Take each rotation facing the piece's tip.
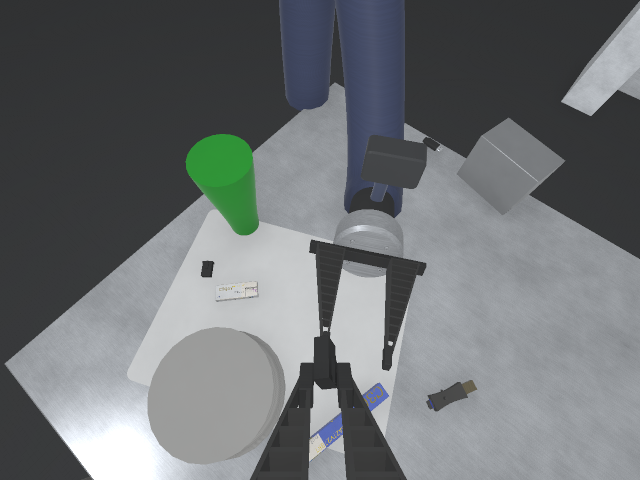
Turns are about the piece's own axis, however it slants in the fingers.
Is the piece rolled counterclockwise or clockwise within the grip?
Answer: clockwise
